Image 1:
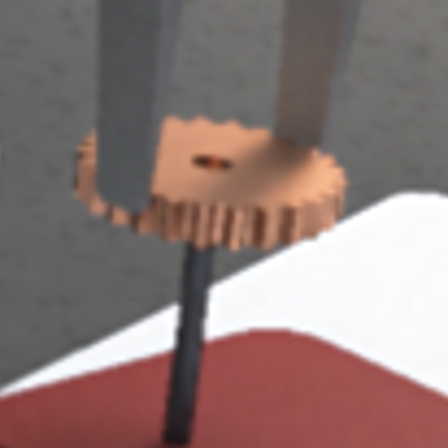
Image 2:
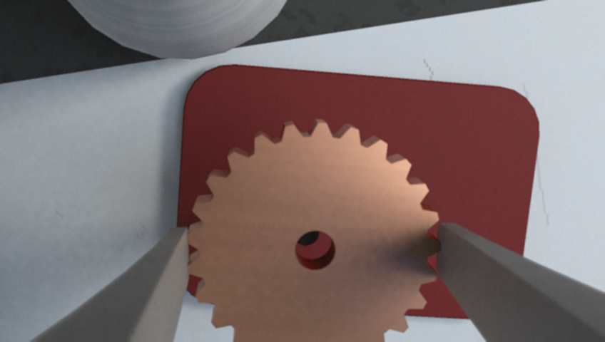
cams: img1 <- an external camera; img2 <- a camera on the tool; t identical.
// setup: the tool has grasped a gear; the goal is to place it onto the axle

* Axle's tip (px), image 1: (201, 244)
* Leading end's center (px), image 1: (206, 201)
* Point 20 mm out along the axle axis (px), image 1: (214, 136)
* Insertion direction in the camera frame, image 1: [-0.09, 0.93, 0.35]
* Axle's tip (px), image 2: (305, 232)
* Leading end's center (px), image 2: (312, 240)
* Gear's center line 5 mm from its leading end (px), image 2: (314, 247)
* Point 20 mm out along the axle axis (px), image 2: (314, 260)
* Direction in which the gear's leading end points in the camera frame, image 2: [-0.07, -0.16, 0.98]
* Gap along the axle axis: 8 mm
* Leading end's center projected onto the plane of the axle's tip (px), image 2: (308, 230)
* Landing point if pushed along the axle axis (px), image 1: (201, 242)
